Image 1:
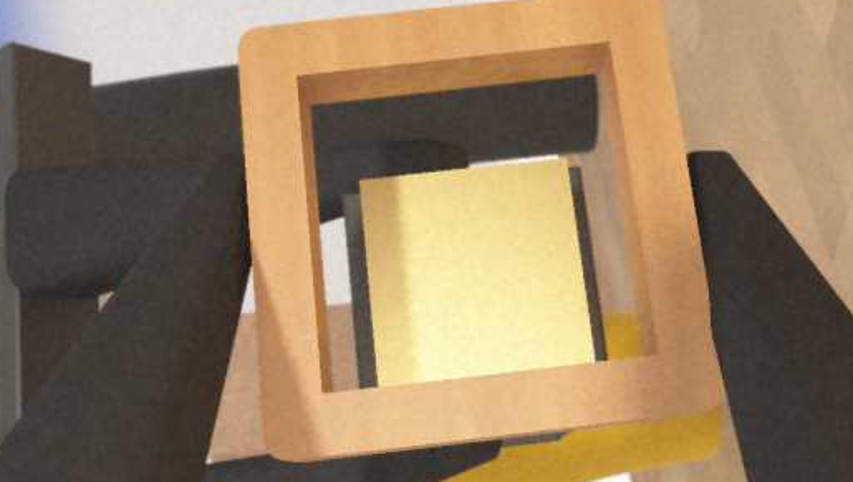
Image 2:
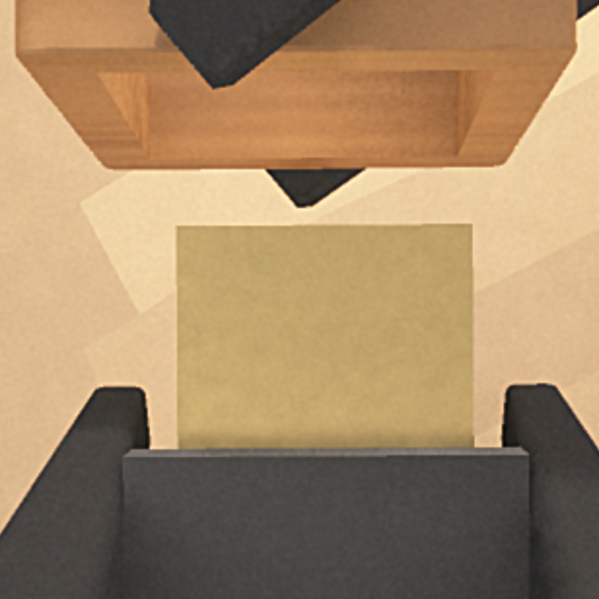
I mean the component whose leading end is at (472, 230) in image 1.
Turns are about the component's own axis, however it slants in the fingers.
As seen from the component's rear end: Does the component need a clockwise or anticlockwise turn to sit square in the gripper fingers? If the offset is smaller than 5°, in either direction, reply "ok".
clockwise

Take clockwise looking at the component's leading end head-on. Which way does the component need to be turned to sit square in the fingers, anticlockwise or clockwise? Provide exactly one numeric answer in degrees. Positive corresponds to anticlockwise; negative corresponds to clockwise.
6

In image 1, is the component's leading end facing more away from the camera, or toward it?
away

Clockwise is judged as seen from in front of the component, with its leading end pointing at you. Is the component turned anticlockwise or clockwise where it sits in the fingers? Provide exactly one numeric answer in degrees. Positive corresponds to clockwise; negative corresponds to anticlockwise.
6
